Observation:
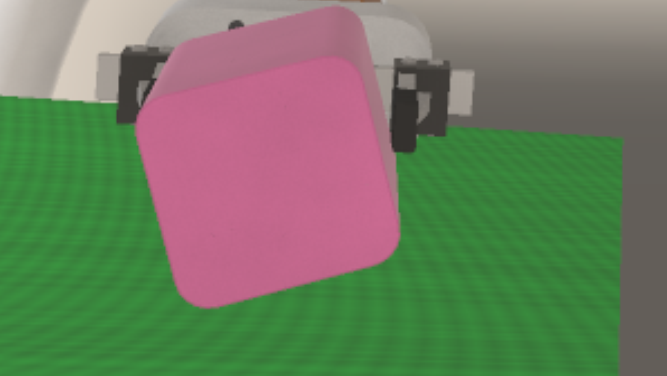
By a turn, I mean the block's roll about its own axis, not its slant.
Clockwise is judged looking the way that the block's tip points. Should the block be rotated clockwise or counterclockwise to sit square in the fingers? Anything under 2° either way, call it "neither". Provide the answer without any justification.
counterclockwise
